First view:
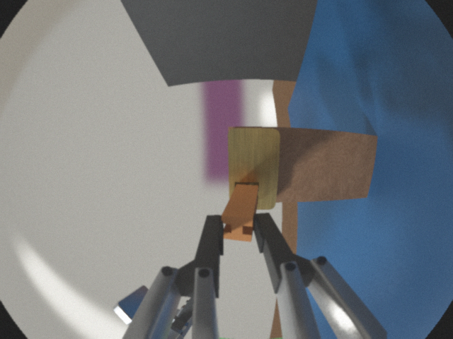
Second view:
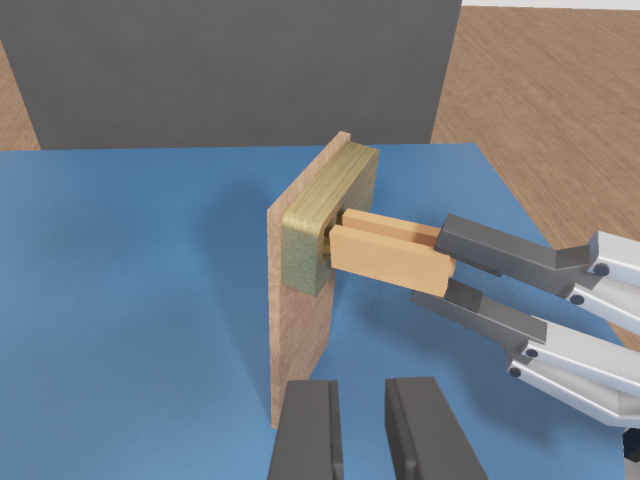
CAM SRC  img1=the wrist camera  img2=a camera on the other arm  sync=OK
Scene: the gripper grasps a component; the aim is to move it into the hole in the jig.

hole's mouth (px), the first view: [246, 193]
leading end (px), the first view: [247, 194]
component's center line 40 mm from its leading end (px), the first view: [239, 221]
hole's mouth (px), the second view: [333, 234]
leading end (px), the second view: [339, 237]
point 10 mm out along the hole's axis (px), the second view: [354, 241]
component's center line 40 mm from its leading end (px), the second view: [429, 259]
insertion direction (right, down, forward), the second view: [-0.91, -0.31, 0.27]
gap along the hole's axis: 3 mm
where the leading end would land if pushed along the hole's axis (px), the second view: [333, 235]
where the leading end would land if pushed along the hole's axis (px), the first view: [247, 193]
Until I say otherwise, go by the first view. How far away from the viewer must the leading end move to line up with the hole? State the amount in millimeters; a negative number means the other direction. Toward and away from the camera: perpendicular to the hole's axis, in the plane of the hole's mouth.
0
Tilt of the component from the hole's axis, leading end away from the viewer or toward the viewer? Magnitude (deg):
toward, 2°
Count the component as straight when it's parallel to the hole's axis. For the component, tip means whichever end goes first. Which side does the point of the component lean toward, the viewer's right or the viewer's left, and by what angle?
The viewer's right, 8°
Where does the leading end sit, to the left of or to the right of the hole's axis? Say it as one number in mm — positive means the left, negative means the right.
-1
